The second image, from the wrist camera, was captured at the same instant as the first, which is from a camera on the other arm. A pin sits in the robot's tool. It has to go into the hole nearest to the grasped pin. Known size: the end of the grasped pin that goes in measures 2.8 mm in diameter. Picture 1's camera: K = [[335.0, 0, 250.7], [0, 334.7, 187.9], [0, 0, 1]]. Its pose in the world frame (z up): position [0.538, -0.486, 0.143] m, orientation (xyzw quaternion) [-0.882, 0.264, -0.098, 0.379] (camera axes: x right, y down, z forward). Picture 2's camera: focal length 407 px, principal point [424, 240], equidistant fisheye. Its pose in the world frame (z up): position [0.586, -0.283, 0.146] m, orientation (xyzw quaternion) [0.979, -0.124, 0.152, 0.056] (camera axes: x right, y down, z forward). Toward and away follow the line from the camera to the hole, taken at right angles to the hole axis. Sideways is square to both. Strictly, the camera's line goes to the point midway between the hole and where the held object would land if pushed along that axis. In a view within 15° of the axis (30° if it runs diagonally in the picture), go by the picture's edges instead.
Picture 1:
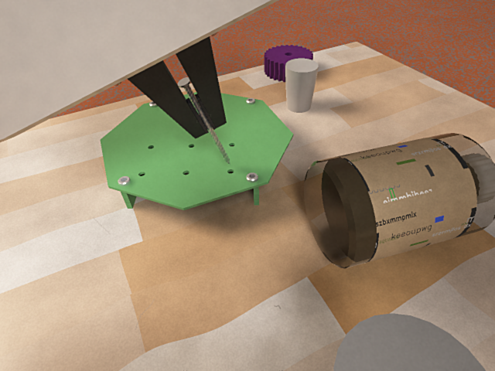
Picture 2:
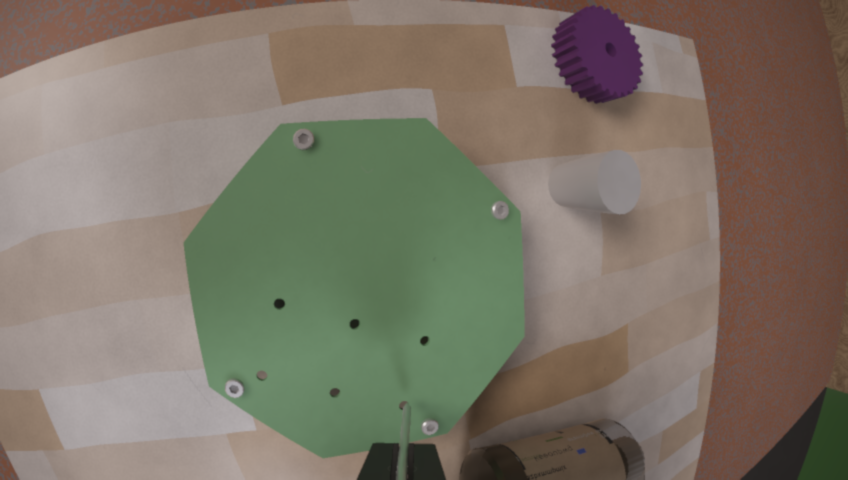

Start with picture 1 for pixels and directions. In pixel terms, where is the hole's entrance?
[230, 171]
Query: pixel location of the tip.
[230, 164]
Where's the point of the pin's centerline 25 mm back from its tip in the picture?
[212, 132]
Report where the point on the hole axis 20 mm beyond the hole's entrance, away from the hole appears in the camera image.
[227, 142]
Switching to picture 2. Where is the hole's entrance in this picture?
[403, 405]
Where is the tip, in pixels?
[407, 402]
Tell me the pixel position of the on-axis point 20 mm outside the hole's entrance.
[421, 433]
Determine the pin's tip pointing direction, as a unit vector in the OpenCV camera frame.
[0.00, -0.08, 1.00]
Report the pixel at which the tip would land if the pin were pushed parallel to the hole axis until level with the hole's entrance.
[405, 399]
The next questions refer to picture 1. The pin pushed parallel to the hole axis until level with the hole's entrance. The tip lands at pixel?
[230, 168]
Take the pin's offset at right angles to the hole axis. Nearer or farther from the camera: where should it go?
nearer
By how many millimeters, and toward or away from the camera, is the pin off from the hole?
2 mm away from the camera.
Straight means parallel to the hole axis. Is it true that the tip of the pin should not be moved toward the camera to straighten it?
No
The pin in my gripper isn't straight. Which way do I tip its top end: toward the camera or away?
Away from the camera.
